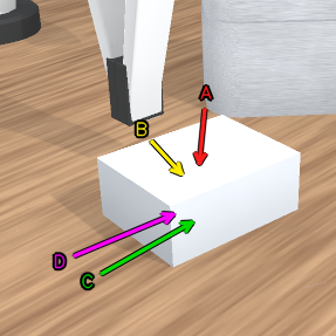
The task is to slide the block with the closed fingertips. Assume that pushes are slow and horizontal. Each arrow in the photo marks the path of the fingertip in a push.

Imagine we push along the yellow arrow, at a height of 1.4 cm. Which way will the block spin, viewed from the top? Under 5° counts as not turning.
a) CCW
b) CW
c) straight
c
